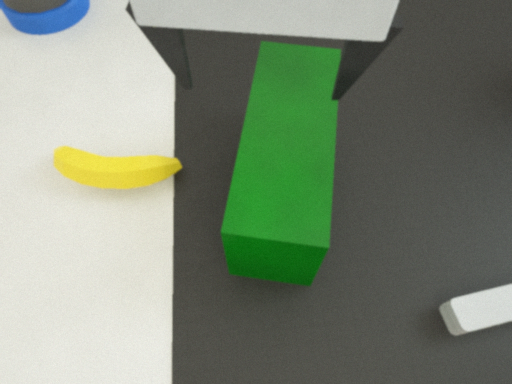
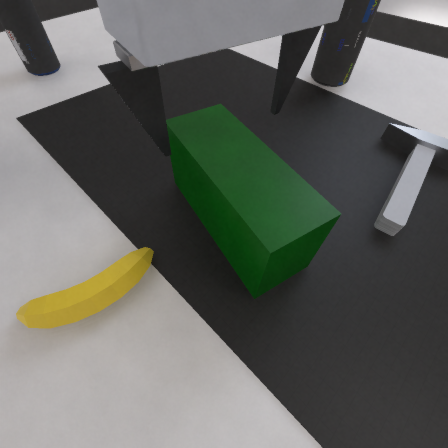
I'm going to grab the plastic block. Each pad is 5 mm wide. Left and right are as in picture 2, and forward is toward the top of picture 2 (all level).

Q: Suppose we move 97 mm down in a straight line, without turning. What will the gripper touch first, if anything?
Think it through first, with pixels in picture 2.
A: Path of the gripper's tip: (225, 131) to (222, 221)
Height above the table: 114 mm to 17 mm
After 36 mm, a finger hits the plastic block at (263, 153).
Answer: The plastic block
